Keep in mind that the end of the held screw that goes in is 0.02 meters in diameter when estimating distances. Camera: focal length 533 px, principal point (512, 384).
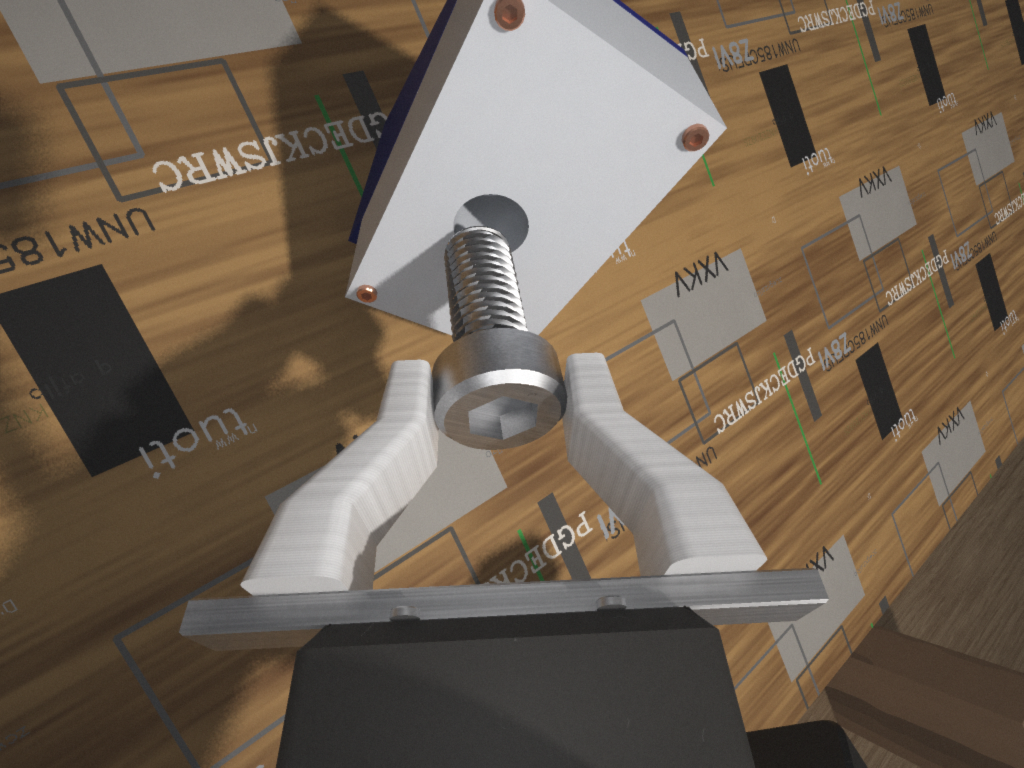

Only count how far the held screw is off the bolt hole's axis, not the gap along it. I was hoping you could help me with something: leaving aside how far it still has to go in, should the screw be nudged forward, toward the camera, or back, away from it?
forward
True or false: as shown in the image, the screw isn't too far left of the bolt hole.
False
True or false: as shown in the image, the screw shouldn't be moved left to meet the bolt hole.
True
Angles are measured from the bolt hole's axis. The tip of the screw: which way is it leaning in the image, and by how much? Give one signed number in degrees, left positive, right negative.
6°
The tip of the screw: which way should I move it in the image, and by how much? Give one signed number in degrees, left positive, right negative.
-6°
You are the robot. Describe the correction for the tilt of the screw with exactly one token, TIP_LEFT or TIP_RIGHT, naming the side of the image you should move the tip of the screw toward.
TIP_RIGHT
